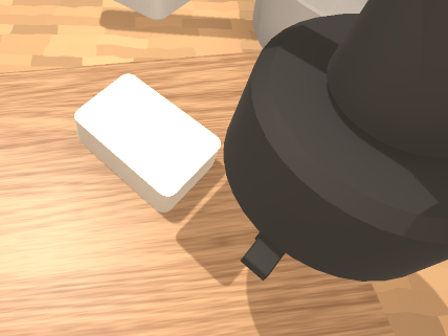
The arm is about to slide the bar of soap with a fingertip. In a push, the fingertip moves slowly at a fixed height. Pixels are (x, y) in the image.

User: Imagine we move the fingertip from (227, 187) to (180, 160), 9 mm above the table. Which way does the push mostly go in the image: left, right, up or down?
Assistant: left

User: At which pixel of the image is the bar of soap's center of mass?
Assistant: (144, 138)

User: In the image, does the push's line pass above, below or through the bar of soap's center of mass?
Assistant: Through it

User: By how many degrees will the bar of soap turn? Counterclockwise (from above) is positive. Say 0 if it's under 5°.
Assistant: 0
